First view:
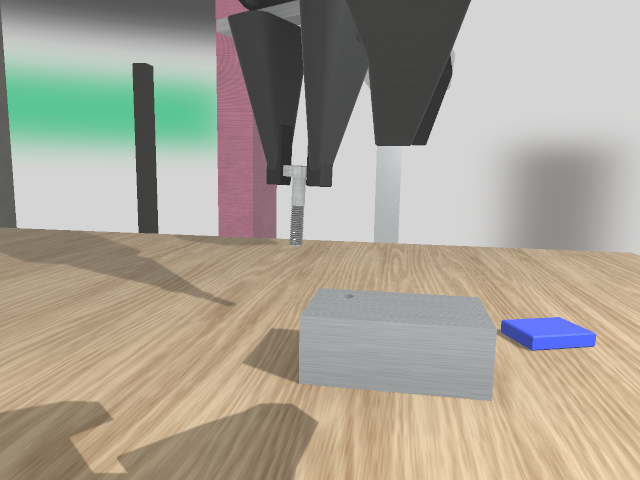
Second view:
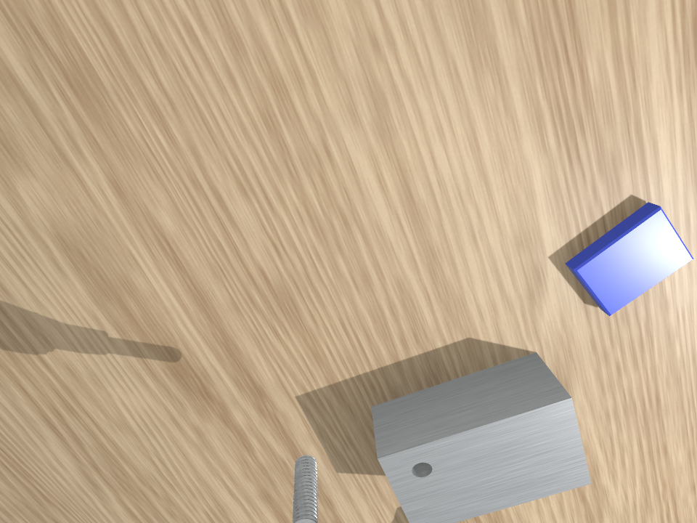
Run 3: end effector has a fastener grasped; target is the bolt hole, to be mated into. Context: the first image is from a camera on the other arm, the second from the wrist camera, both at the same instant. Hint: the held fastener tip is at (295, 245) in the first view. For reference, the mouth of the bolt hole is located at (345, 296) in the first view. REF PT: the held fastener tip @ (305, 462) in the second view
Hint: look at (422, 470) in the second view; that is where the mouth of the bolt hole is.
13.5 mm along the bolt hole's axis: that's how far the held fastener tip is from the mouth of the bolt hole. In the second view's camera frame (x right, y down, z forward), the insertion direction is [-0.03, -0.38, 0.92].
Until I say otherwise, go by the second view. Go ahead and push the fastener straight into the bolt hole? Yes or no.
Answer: No. Tilt the fastener's rear end 3° left, pivoting on its tip. Shift the fastener 34 mm right and 23 mm farther from the camera. Then push it straight in.
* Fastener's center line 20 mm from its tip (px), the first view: (298, 200)
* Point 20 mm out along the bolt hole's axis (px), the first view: (346, 243)
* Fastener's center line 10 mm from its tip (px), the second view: (305, 496)
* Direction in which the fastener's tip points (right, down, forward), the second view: [-0.08, -0.38, 0.92]
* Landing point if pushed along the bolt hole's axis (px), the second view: (308, 425)
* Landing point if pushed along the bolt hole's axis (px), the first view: (295, 275)
